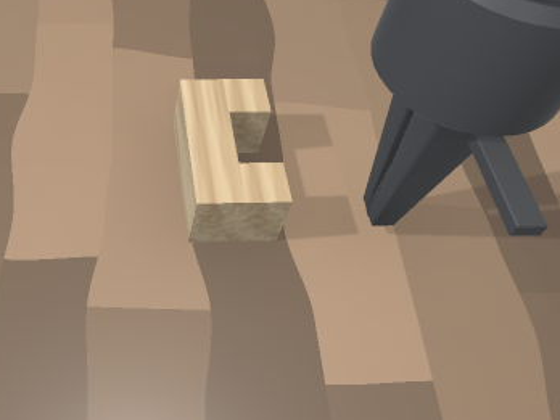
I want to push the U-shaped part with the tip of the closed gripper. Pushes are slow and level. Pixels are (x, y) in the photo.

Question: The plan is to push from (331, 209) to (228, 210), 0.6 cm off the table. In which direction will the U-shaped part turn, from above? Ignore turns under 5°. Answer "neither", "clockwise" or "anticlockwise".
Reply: clockwise
